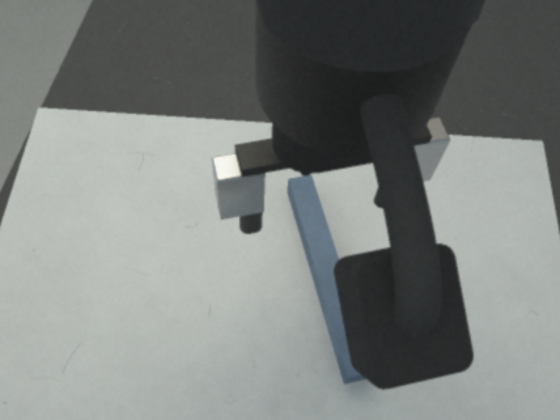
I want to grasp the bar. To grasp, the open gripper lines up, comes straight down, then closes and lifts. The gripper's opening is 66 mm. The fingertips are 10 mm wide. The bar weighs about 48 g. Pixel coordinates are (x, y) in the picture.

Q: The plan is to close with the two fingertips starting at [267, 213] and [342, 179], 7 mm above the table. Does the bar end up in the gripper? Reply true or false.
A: true
